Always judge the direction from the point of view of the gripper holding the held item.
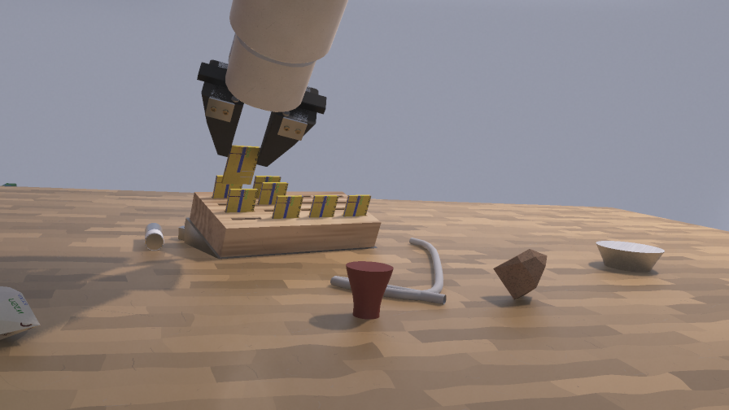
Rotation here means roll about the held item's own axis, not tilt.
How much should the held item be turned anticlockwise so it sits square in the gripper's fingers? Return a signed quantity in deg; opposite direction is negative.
-26
